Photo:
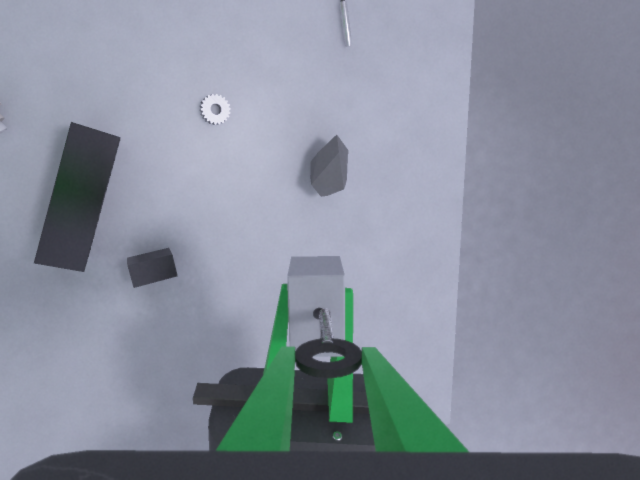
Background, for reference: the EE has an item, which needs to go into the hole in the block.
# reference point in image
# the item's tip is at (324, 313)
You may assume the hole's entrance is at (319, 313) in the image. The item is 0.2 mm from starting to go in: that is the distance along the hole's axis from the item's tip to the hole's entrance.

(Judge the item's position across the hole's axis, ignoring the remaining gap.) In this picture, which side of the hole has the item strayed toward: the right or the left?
It has strayed toward the right.
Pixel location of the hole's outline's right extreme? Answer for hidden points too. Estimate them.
(325, 313)
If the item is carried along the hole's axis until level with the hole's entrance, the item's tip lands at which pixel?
(324, 313)
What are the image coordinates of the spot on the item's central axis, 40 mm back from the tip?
(328, 360)
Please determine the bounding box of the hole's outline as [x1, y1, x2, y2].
[312, 307, 325, 319]
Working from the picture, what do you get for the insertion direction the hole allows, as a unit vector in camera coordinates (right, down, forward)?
[-0.01, -0.19, 0.98]
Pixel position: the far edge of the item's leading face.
(325, 318)
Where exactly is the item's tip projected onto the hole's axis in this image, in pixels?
(319, 313)
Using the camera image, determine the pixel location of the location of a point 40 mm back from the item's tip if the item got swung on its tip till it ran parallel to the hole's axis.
(328, 359)
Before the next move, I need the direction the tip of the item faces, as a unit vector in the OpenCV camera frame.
[-0.01, -0.19, 0.98]
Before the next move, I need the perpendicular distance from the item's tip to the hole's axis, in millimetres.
2 mm
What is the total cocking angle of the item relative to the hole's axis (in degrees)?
0°
